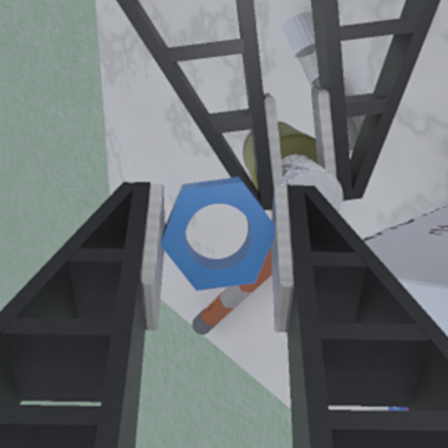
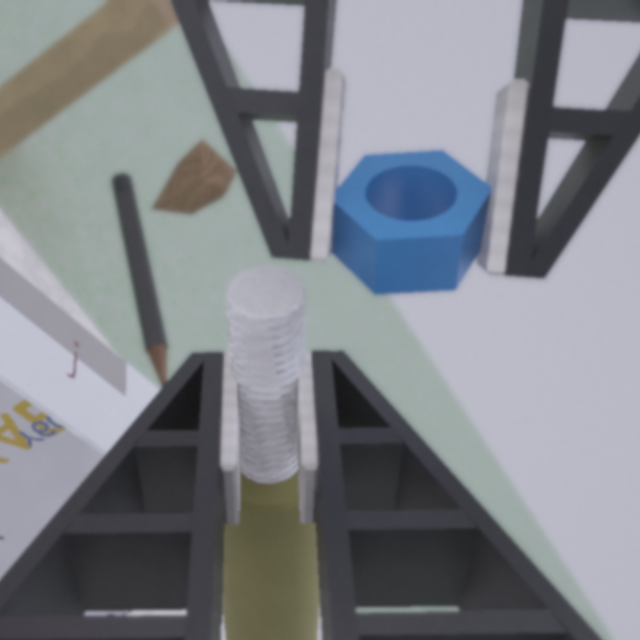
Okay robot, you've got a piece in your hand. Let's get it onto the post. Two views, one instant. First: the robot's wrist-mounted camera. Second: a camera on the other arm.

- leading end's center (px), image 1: (216, 228)
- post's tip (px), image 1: (314, 198)
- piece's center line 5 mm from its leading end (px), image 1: (218, 234)
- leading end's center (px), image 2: (407, 250)
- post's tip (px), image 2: (266, 290)
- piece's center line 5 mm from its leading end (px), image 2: (409, 208)
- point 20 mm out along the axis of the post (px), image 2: (263, 107)
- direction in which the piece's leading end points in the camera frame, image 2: [0.07, 0.66, 0.75]
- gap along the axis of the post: 3.2 mm
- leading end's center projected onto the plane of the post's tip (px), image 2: (404, 275)
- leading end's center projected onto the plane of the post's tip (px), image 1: (216, 224)

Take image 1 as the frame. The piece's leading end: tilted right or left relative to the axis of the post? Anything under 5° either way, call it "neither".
neither

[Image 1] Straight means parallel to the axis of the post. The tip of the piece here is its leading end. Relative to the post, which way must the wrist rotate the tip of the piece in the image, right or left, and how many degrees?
Right, 3 degrees

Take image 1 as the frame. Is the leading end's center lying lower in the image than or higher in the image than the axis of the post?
lower

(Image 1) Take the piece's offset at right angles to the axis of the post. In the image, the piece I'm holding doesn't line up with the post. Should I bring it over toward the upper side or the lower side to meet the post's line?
upper

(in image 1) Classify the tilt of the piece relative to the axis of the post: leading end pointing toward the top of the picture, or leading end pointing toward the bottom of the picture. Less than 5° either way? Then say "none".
none
